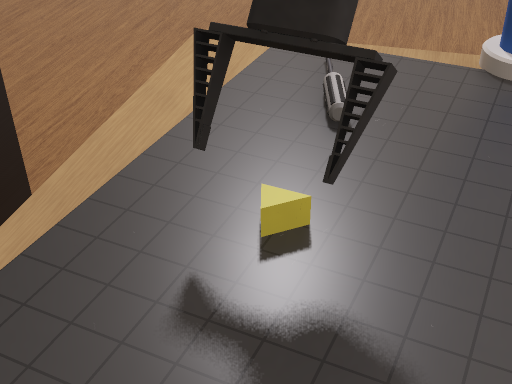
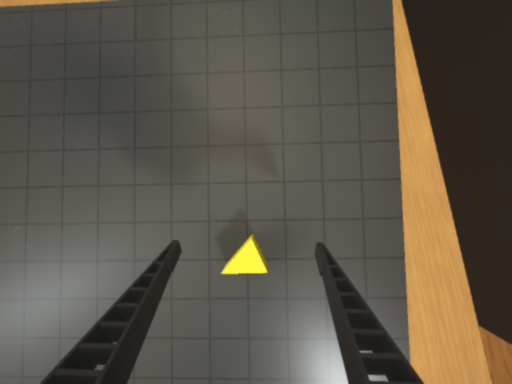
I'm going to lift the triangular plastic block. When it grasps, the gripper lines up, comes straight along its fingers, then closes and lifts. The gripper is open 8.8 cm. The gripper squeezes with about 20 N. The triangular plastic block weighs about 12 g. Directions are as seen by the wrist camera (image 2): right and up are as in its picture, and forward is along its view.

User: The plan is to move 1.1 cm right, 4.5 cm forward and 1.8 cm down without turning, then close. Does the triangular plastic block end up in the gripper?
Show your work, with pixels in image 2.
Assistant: Open fingertips: [211, 252] and [312, 254]
Their height above the table: 1.3 cm
Way in: clear.
The fingers overlap it by 1.8 cm from their tips.
Width at the pads: 3.1 cm
Once gripped, the pads press on it about 10° from head-on.
Weight: about 12 g
Center of mass: [247, 257]
The pads can hold that.
Answer: Yes.
